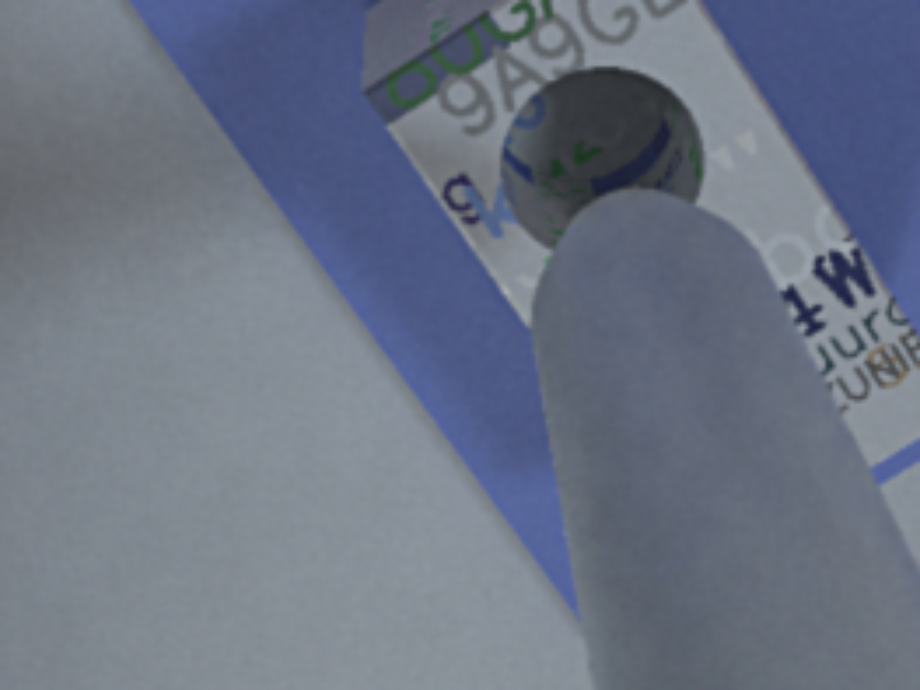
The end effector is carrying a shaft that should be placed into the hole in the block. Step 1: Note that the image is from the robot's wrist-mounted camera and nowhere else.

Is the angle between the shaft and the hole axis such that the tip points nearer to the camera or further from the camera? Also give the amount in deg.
further, 0.1°
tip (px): (636, 264)
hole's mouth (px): (602, 165)
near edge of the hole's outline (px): (570, 72)
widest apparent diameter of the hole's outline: 205 px
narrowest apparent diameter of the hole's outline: 194 px
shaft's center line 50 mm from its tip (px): (723, 528)
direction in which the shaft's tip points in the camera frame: [-0.03, -0.23, 0.97]
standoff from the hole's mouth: 29 mm
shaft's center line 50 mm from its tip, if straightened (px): (726, 528)
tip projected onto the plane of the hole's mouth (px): (602, 165)
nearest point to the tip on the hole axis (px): (636, 264)
